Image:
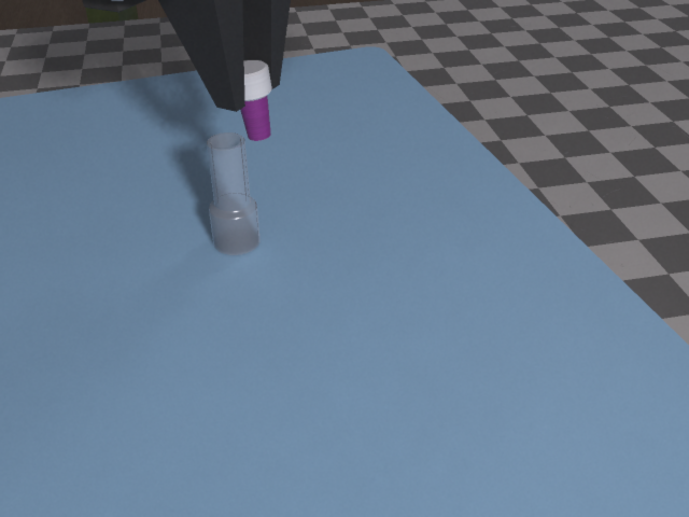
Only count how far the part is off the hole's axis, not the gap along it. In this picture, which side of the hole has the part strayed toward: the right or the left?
It has strayed toward the right.
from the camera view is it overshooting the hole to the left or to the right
to the right
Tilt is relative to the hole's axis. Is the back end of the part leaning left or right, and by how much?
Left, 5°
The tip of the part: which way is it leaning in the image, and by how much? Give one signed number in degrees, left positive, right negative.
-5°
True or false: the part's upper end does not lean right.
true
